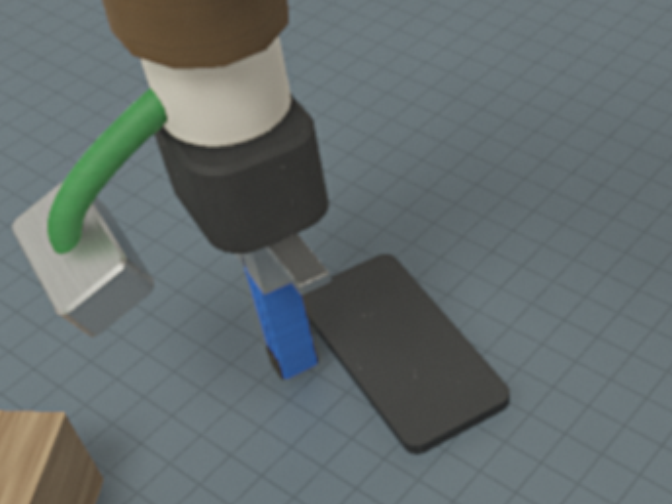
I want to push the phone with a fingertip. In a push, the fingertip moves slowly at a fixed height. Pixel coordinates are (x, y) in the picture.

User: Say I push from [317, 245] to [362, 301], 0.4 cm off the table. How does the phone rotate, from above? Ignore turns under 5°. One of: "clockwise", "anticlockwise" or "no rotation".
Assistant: no rotation
